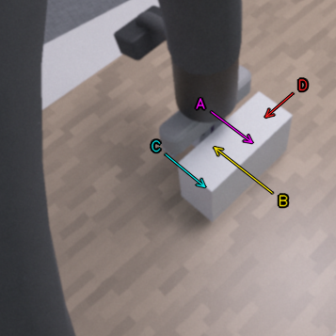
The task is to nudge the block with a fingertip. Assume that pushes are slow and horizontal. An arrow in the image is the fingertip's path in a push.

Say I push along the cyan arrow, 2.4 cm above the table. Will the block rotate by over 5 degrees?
Yes
